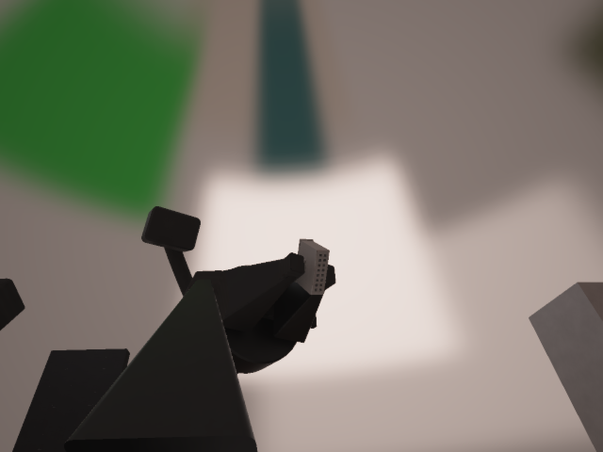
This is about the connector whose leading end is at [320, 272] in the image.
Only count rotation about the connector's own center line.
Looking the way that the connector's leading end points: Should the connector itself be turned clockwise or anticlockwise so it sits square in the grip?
anticlockwise
